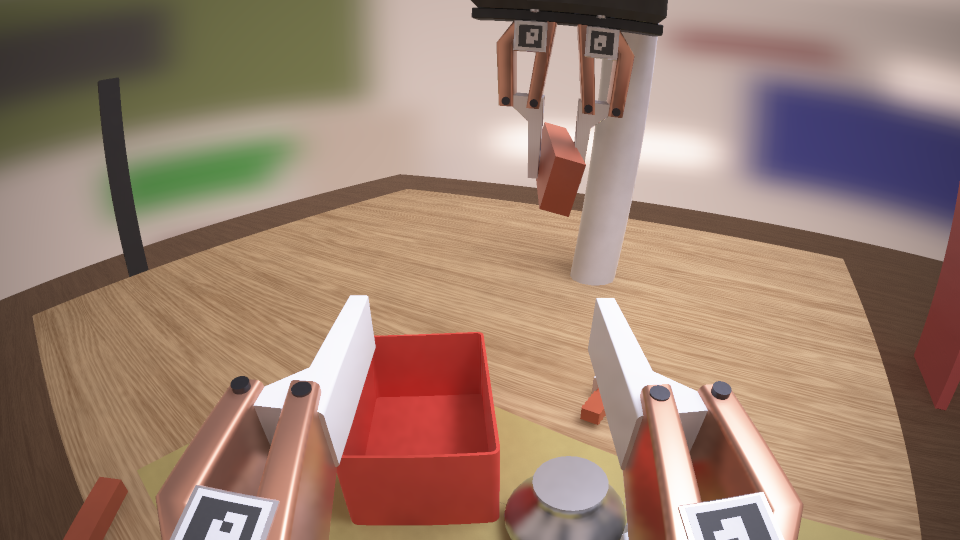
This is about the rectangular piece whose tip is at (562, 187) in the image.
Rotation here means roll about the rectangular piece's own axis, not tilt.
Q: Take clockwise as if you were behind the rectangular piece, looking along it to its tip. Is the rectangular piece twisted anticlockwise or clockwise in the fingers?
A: Anticlockwise
